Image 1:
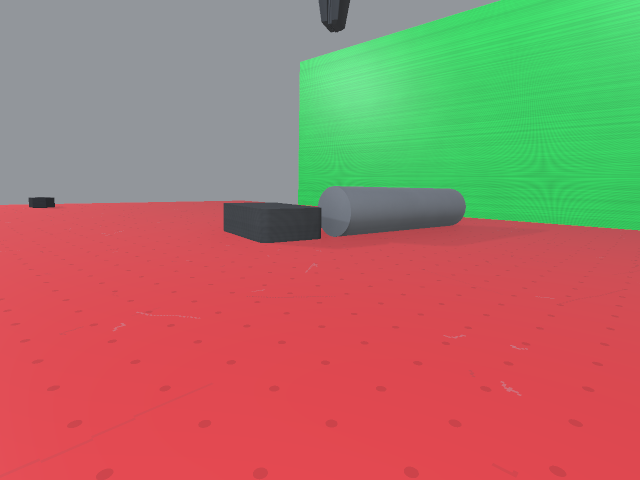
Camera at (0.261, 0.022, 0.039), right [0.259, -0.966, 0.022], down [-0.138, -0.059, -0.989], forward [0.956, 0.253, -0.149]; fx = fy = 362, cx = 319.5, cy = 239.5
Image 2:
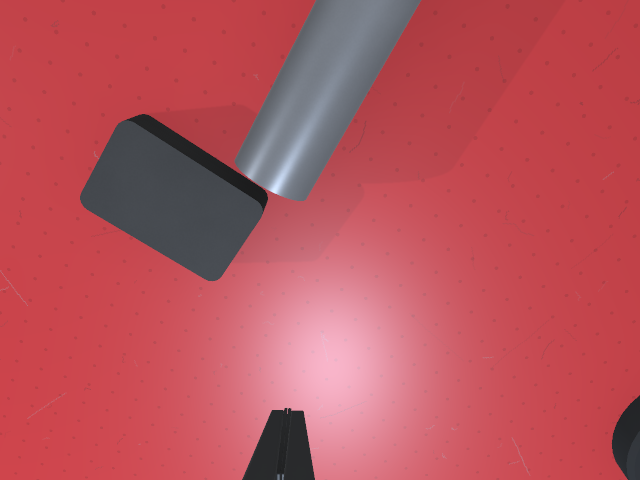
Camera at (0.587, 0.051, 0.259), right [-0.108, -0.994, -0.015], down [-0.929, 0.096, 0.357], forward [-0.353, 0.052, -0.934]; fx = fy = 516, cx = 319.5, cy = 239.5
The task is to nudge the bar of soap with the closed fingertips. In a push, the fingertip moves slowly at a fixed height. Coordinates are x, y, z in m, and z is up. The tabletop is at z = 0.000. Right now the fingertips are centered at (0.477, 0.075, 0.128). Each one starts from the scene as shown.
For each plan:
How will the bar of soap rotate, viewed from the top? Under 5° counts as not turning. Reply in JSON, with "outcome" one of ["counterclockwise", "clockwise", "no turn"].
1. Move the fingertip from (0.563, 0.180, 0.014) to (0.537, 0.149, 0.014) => {"outcome": "no turn"}
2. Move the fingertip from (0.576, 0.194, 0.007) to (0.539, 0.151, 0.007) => {"outcome": "no turn"}
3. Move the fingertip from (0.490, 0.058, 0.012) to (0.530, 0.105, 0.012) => {"outcome": "counterclockwise"}
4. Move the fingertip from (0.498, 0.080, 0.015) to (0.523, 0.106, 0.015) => {"outcome": "counterclockwise"}
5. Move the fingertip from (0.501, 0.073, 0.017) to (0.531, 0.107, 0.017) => {"outcome": "counterclockwise"}
